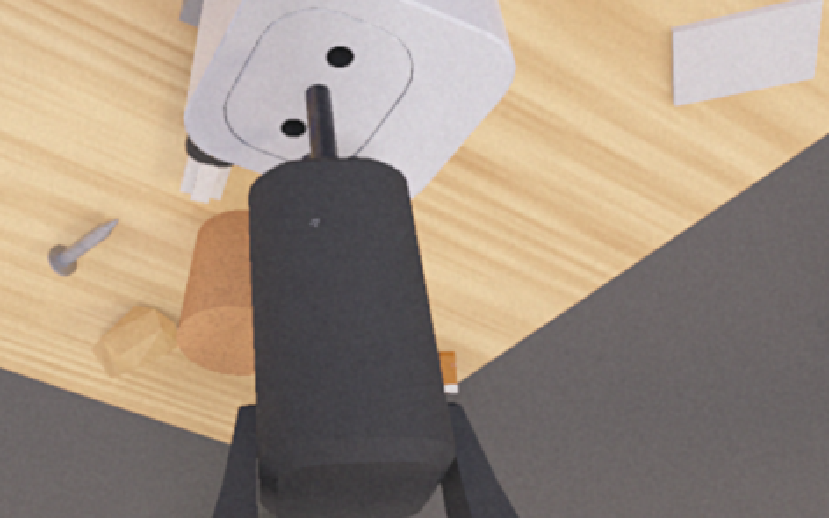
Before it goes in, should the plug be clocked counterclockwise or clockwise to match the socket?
clockwise
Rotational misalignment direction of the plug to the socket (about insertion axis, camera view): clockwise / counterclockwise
counterclockwise
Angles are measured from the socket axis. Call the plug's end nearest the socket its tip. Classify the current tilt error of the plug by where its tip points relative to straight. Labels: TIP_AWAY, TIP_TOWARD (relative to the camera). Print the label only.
TIP_TOWARD
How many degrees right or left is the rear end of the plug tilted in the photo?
5° right.
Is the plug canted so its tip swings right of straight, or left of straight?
Left
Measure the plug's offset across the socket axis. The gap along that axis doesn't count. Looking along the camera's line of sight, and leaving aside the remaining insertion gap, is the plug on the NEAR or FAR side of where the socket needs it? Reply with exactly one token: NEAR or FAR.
NEAR
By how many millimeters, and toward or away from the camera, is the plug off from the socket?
1.3 mm toward the camera.
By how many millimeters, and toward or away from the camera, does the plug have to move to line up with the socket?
1.3 mm away from the camera.
